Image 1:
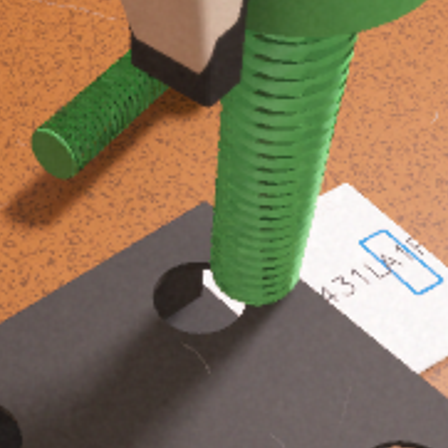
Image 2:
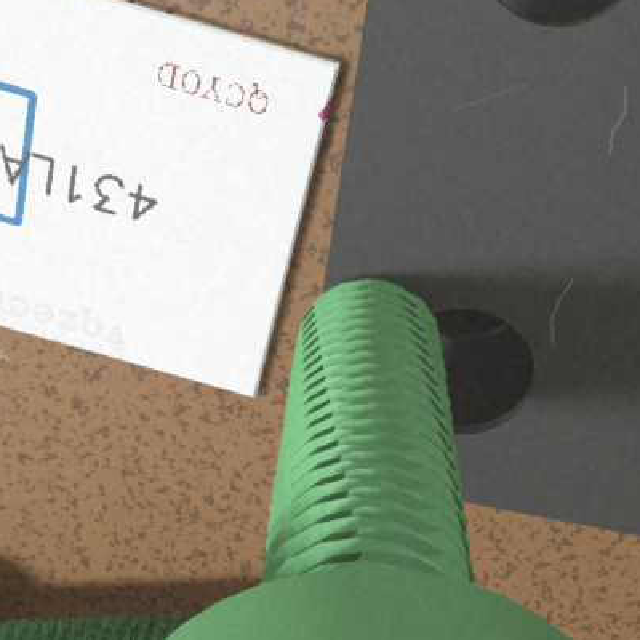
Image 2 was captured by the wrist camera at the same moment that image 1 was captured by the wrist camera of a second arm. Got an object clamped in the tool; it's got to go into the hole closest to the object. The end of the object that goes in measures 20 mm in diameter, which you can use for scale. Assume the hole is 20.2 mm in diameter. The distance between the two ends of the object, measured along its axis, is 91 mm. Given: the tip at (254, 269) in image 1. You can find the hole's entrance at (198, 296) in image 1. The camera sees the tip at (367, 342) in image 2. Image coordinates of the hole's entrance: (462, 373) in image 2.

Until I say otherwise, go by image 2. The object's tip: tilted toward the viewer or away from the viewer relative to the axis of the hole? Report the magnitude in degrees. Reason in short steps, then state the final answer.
If it were straight, the object would be seen about 28° from end-on
It's seen about 25° from end-on
Its tail end leans 28 - 25 = 3° toward the viewer, so its tip points away from the viewer
=> away, 3°

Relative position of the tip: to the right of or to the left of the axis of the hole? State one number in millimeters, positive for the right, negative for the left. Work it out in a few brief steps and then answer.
Tip at (367, 342), hole at (462, 373)
Gap along the axis ≈ 1.2 mm
Pushed straight in, it lands at (368, 338)
Its miss has a component of 97.3 px to the left
Scale that way ≈ 7.18 px/mm
Offset = 97.3 / 7.18 = 13.6 mm
=> -13.6

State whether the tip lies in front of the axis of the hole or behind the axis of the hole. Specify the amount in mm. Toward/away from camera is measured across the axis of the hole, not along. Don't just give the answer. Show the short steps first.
Image 2: tip at (367, 342), hole at (462, 373)
Image 1: tip at (254, 269), hole at (198, 296)
Let g be the gap along the axis, d the offset away from image 2's camera, and s the offset to the right in image 2
s ≈ -13.6 mm
In image 2 it looks -3.6 mm out along the axis: 0.49 g + 0.87 d + 0.08 s = -3.6
In image 1 it looks 11.7 mm across the axis (right is positive): -0.74 d - 0.67 s = 11.7
Solving: g = 1.1 mm, d = -3.5 mm
=> in front, 3.5 mm
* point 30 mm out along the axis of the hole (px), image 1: (206, 195)
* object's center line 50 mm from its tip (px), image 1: (280, 96)
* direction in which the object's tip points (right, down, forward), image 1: [0.08, 0.48, 0.87]
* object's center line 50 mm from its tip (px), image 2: (367, 560)
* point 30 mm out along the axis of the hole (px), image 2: (456, 500)
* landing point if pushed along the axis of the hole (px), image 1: (253, 273)

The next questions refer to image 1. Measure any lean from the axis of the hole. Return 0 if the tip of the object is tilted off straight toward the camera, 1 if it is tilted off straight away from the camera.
1
